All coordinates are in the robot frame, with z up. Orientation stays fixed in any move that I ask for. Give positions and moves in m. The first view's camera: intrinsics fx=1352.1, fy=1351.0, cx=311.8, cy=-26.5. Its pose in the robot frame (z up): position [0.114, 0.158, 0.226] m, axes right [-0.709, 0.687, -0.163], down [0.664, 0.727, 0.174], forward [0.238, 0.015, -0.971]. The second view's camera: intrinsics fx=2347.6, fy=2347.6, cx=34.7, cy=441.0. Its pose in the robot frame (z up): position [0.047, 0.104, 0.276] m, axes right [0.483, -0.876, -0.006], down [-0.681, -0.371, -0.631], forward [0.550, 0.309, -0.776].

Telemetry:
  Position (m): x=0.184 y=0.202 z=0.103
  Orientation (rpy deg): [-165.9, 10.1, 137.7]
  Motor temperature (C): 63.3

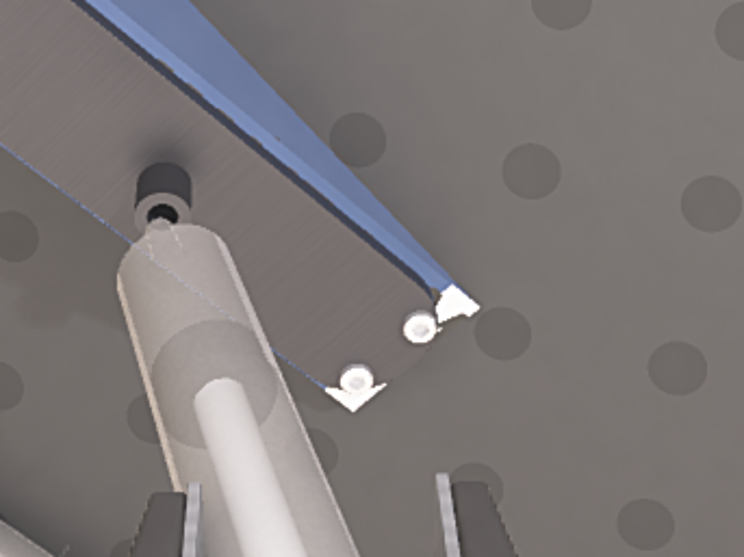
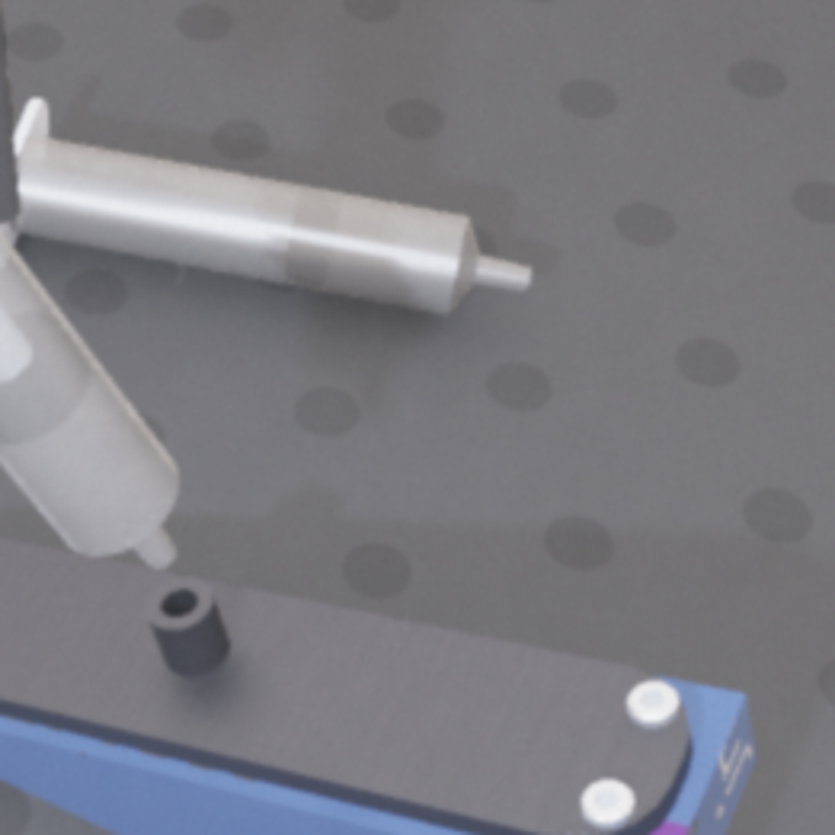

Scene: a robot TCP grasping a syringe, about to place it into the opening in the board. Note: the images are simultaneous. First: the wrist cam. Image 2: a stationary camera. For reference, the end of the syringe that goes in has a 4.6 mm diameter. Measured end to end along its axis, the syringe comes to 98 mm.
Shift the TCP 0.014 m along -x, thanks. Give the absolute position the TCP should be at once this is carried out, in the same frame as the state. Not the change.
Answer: x=0.170 y=0.202 z=0.103

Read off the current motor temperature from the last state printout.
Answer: 63.3 C

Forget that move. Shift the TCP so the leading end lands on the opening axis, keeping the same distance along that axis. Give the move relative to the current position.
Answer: x=0.007 y=0.006 z=-0.002
